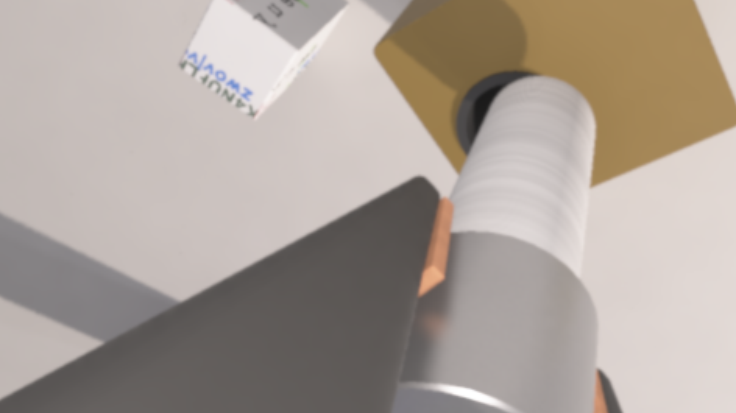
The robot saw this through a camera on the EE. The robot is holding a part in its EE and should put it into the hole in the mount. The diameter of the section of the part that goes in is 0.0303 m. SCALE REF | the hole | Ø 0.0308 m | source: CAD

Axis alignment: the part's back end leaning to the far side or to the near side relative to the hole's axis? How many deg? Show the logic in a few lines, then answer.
If it were straight, the part would be seen about 27° from end-on
It's seen about 25° from end-on
Its back end leans 27 - 25 = 2° to the near side, so its leading end points to the far side
Answer: near side, 2°
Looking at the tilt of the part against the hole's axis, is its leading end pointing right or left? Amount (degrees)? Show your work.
Leading end at [540, 128]
50 mm back along its center line: [514, 224]
If it were straight, that would be at [523, 233]
The difference has a component of 11.0 px left
At about 4.62 px/mm, that's 11.0 / 4.62 = 2.4 mm
Its back end leans asin(2.4 / 50) = 3° that way, so its leading end points right
Answer: right, 3°
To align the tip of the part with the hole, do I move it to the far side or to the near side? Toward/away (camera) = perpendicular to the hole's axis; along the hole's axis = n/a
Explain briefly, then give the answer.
Leading end at [540, 128], hole at [515, 130]
Gap along the axis ≈ 13.6 mm
Pushed straight in, it lands at [544, 108]
Its miss has a component of 27.5 px to the near side
Scale that way ≈ 3.03 px/mm
Offset = 27.5 / 3.03 = 9.1 mm
Answer: far side
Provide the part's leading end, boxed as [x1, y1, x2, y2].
[487, 76, 595, 176]
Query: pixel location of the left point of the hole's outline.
[466, 120]
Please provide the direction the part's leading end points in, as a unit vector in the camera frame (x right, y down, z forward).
[0.14, -0.55, 0.82]
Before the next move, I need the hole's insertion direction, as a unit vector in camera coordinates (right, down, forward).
[0.10, -0.59, 0.80]
